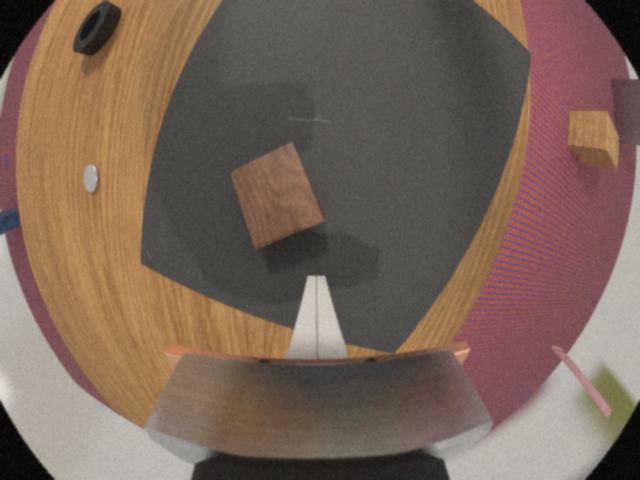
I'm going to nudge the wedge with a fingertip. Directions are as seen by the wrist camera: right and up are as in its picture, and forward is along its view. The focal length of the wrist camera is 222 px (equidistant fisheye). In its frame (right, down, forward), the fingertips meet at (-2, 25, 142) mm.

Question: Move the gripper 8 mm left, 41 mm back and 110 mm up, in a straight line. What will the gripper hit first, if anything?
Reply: The wedge

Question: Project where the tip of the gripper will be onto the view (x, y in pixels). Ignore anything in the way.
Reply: (301, 84)

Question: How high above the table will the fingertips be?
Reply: 7 mm
